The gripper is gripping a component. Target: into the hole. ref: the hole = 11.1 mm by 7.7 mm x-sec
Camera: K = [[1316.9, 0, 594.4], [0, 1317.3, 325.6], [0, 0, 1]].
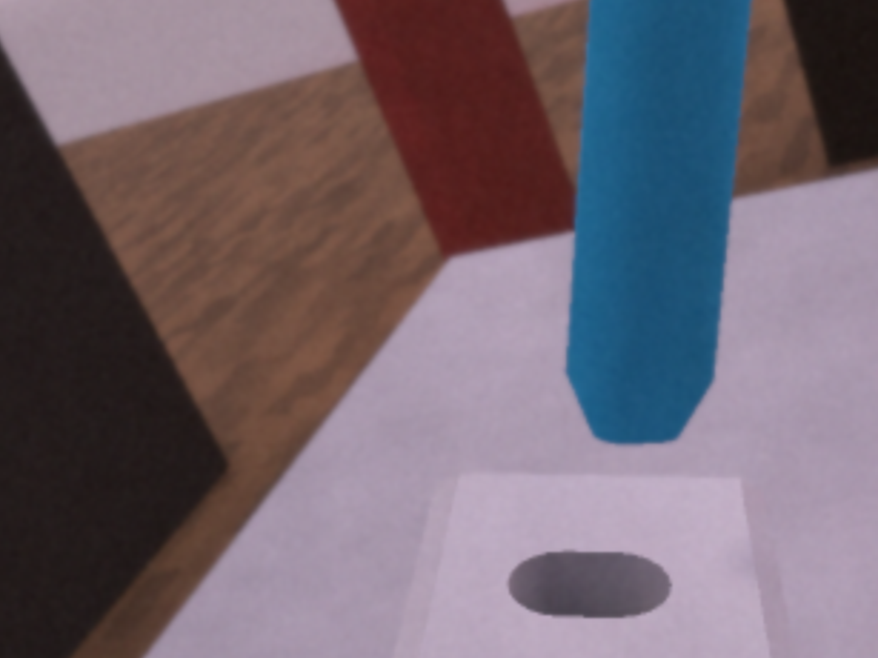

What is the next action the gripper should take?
Tilt the component's rear end 3 degrees left and 8 degrees closer to the camera, pivoting on its leading end. Roll it 20 degrees clockwise, as seen from its rear end. Move the component 3 mm left. Then guide it straight in.
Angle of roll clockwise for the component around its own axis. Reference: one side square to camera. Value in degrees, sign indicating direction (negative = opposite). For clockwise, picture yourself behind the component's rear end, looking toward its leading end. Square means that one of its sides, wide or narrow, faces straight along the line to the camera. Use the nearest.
-22
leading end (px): (635, 433)
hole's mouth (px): (589, 583)
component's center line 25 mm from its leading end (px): (668, 38)
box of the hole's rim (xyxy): [508, 551, 670, 617]
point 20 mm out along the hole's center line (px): (592, 311)
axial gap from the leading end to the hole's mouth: 11 mm
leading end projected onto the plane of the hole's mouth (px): (631, 582)
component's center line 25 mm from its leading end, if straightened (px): (646, 45)
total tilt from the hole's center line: 8 degrees
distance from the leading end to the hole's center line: 3 mm
